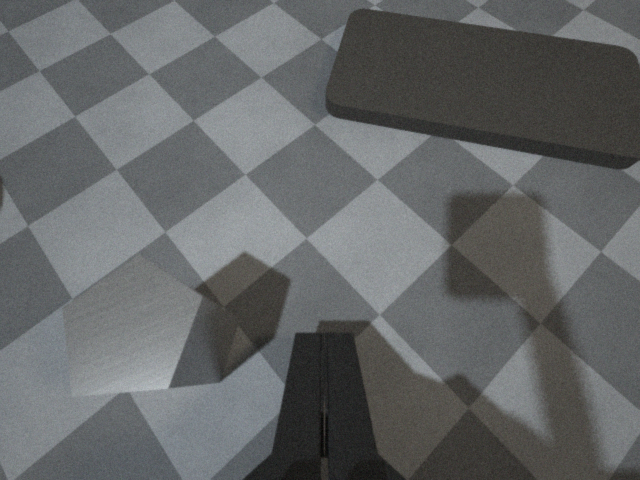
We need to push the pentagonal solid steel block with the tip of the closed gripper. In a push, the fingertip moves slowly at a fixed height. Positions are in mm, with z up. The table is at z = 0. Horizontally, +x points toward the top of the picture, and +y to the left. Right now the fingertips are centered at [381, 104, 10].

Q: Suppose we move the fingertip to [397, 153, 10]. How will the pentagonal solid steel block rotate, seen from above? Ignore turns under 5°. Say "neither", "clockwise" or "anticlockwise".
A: anticlockwise

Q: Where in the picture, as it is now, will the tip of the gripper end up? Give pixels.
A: [182, 305]
